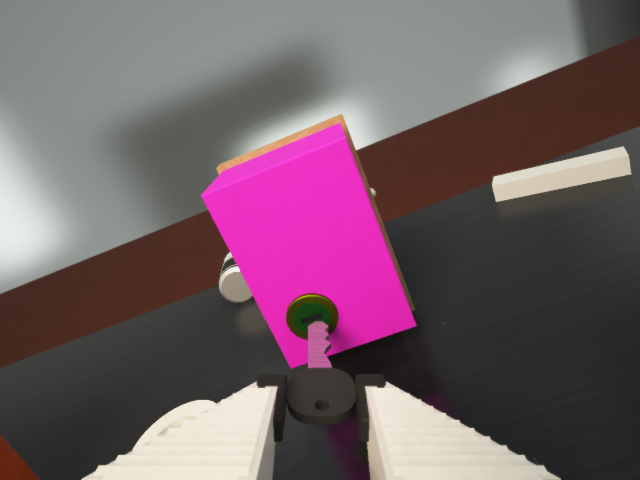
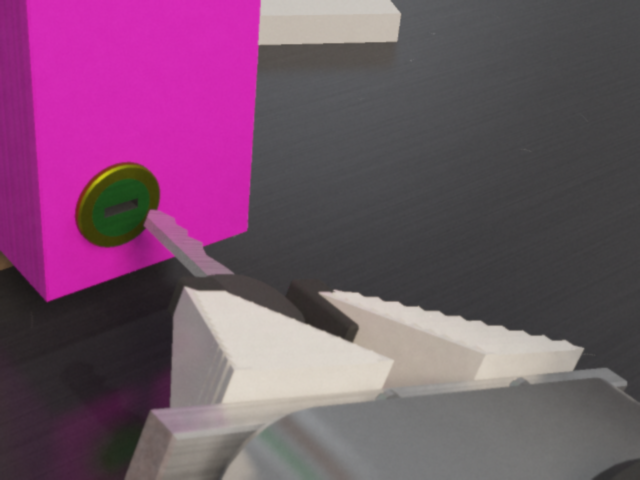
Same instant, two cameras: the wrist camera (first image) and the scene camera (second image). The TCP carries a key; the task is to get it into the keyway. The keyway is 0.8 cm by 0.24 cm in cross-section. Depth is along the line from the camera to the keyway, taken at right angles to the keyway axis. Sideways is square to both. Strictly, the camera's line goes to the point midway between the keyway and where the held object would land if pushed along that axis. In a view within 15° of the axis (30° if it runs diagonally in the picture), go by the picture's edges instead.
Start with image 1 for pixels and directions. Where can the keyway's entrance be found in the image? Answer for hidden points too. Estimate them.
[312, 318]
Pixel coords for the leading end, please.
[318, 323]
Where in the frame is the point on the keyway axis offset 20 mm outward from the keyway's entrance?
[311, 350]
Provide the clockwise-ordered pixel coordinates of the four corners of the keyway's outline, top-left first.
[300, 319], [320, 312], [323, 317], [303, 324]
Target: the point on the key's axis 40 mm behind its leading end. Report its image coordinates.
[321, 408]
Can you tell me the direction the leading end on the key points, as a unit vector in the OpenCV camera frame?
[-0.03, -0.41, 0.91]
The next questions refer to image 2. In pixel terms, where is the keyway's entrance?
[121, 207]
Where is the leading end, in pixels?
[152, 214]
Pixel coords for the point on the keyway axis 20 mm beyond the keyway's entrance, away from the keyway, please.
[172, 254]
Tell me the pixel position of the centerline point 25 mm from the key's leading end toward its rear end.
[221, 280]
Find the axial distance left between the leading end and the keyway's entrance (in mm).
7.2 mm
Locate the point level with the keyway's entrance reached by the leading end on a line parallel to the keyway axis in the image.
[134, 198]
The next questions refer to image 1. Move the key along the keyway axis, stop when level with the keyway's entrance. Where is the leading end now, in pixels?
[318, 313]
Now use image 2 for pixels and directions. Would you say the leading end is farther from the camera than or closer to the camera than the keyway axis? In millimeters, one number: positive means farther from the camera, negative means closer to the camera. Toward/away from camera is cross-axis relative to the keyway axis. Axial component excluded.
1.0
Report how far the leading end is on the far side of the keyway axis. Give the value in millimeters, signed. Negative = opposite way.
1.0
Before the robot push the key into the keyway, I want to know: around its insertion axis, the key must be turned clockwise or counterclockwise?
Counterclockwise
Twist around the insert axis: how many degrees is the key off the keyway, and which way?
22°, clockwise
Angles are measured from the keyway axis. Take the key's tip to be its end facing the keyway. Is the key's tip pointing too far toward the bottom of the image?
No
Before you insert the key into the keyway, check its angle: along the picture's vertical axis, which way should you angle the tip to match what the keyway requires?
Down
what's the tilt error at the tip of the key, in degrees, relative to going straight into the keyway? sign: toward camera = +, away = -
+2°
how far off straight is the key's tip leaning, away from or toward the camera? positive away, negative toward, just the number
-2°
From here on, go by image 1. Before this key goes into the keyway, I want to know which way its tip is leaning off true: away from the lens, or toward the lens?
Toward the lens
